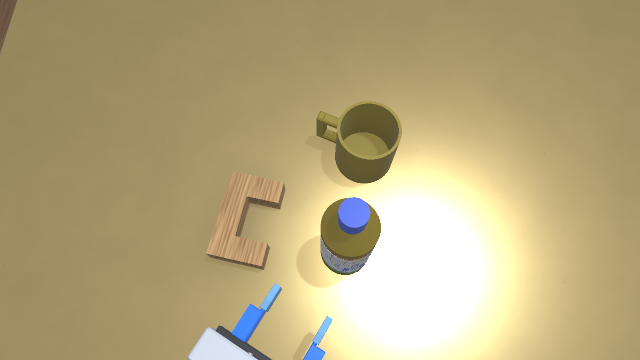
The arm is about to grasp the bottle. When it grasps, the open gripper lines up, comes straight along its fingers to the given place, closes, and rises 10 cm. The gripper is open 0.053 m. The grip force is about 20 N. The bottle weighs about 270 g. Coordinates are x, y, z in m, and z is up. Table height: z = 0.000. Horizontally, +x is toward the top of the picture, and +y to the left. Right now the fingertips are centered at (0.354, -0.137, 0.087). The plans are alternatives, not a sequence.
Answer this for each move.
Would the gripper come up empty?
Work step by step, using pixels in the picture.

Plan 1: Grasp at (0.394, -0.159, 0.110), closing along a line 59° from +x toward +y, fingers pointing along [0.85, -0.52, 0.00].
Open fingertips: (303, 243) and (349, 271)
Their height above the table: 0.110 m
Way in: clear.
Between the pads: nothing. They close 0.007 m short of it.
Answer: Yes.

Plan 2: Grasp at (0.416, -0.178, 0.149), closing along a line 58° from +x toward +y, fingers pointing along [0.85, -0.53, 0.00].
Open fingertips: (322, 210) and (372, 240)
Their height above the table: 0.149 m
Way in: clear.
The fingers overlap it by 0.008 m from their tips.
They meet a corner or a slope.
That's too steep for friction to hold.
Answer: Yes.
